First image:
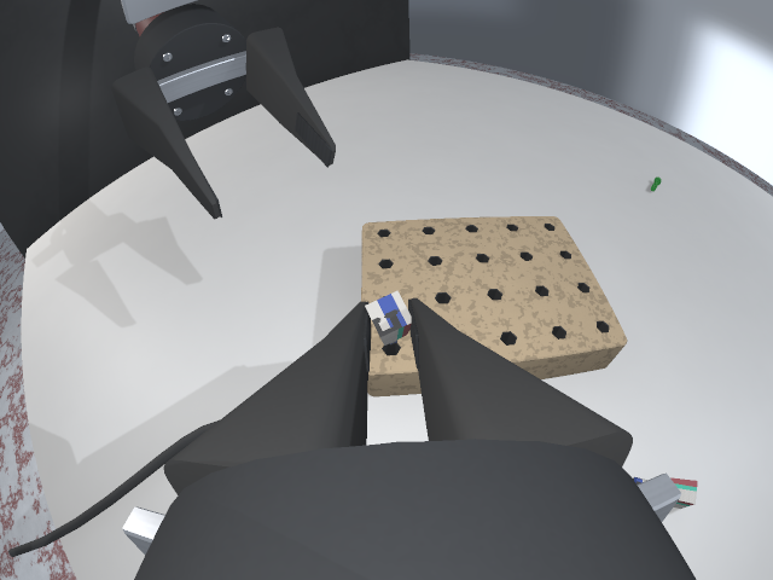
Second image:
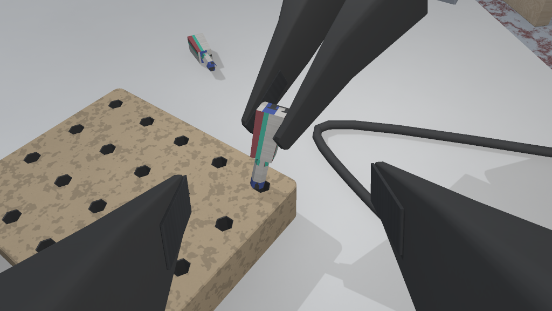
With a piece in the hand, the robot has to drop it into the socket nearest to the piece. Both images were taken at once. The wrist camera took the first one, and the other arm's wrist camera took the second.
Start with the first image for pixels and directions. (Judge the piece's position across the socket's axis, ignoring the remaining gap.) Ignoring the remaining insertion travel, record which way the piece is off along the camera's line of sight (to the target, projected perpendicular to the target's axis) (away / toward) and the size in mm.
Away, 3.3 mm

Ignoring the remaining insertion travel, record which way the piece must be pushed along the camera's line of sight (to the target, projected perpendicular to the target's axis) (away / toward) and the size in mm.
Toward, 3.3 mm

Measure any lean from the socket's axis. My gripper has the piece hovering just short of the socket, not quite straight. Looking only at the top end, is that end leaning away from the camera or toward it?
Toward the camera.

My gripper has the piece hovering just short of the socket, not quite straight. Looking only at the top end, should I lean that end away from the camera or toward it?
Away from the camera.

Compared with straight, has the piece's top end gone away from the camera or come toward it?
Toward

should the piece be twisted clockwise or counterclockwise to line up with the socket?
clockwise

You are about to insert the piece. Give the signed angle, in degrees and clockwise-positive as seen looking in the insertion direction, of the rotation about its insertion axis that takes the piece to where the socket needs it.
+22.1°
